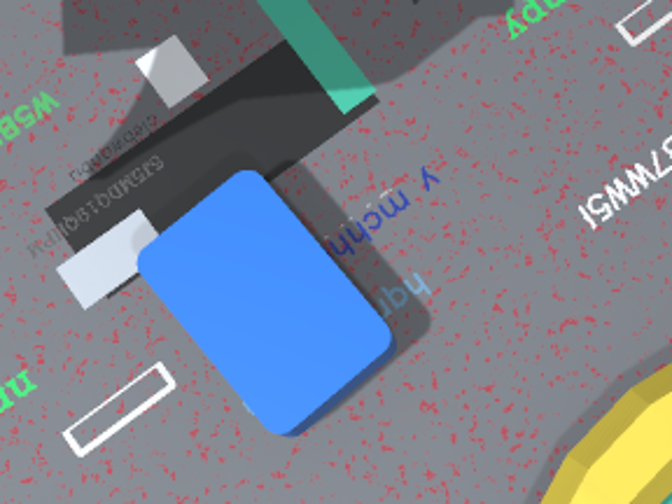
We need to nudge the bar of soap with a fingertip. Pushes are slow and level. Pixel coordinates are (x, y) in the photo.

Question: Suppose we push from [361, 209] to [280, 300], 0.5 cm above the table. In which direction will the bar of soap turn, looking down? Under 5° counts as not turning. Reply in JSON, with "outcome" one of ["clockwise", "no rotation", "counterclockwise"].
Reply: {"outcome": "no rotation"}
